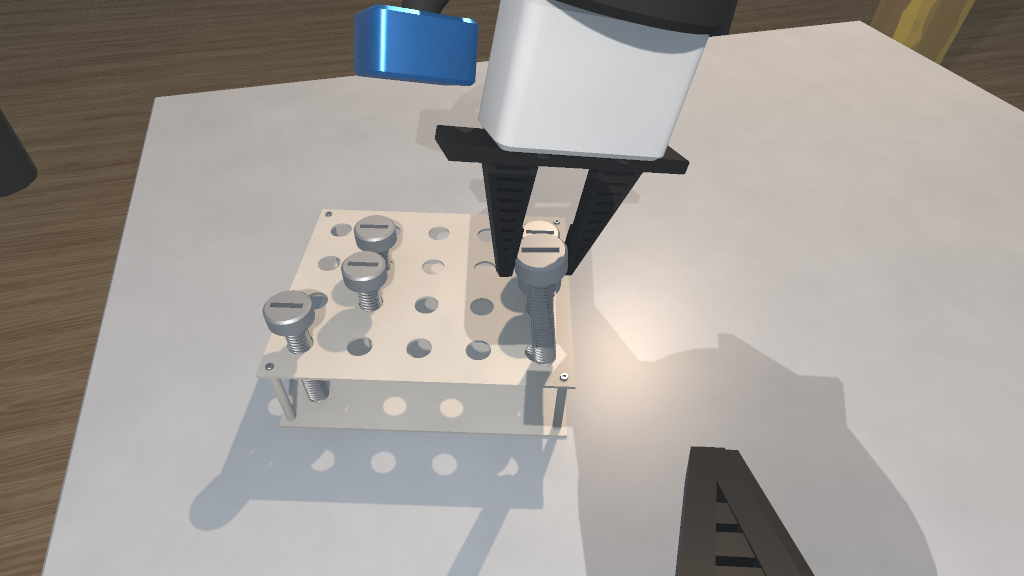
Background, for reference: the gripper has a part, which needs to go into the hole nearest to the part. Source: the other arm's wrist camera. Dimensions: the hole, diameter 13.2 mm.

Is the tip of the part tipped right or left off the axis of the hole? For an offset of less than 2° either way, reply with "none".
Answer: Right
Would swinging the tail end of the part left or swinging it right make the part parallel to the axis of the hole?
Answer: Right
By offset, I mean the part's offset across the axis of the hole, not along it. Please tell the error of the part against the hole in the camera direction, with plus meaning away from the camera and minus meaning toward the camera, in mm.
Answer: -5.4 mm
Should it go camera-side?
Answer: No.
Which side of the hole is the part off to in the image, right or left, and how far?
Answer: Right, 3.8 mm
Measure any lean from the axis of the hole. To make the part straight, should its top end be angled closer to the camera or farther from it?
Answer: It should be angled farther from the camera.
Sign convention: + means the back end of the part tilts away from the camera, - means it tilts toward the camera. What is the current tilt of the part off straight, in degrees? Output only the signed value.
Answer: -3
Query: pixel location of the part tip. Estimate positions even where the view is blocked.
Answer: [544, 356]
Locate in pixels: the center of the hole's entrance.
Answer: [537, 352]
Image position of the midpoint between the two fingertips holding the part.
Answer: [534, 273]
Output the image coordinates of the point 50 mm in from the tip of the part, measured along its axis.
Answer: [542, 290]
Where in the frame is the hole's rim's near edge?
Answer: [536, 362]
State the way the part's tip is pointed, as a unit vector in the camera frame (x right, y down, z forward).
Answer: [0.06, 0.68, 0.73]
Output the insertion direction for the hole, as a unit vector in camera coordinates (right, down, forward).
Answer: [-0.03, 0.70, 0.71]
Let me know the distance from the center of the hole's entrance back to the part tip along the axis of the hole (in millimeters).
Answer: 3.6 mm
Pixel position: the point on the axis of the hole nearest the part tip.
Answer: [538, 347]
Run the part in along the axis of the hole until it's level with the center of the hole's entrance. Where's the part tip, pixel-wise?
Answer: [544, 361]
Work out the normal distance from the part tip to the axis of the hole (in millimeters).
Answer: 6.6 mm
